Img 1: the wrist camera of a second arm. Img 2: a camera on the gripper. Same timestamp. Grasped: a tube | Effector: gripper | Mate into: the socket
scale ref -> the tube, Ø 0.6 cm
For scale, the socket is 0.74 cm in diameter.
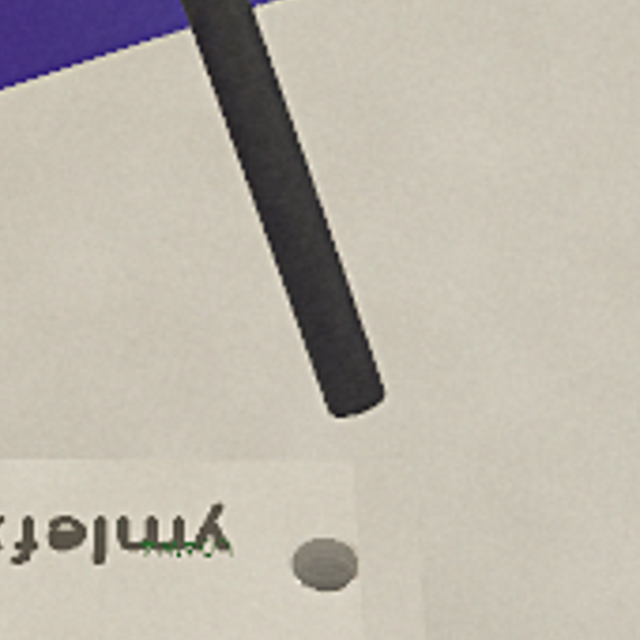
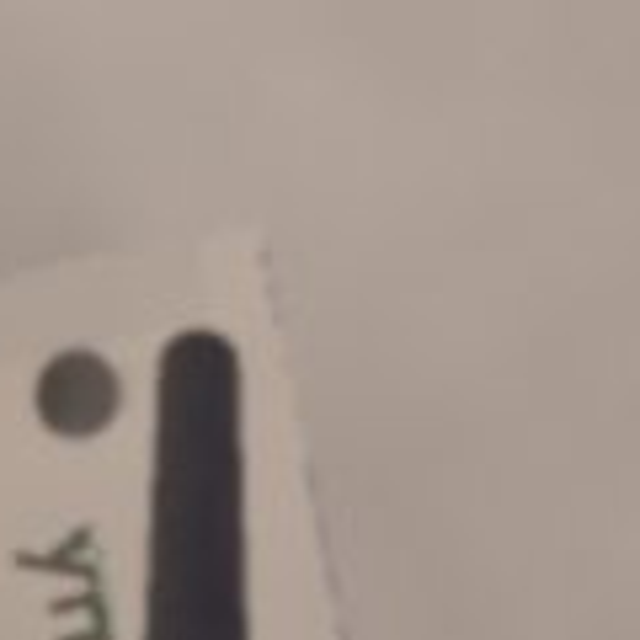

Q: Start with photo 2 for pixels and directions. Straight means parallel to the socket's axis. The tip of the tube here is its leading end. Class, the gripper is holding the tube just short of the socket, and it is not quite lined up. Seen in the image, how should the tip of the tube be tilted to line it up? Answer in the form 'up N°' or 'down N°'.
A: down 24°
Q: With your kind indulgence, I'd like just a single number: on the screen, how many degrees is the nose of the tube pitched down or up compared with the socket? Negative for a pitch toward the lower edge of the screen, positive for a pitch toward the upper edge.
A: +24°
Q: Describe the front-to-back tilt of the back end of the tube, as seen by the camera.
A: Leaning toward the camera
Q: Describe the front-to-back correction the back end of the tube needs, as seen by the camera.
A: Leaning away from the camera
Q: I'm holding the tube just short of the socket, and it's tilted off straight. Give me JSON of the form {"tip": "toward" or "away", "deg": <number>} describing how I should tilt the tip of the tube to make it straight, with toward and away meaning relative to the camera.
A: {"tip": "toward", "deg": 22}
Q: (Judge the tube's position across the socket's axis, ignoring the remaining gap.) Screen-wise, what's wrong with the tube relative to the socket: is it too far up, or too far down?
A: It's too far up on the screen.
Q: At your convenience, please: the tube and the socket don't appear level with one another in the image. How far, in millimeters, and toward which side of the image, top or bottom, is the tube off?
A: Toward the top, 1.8 mm
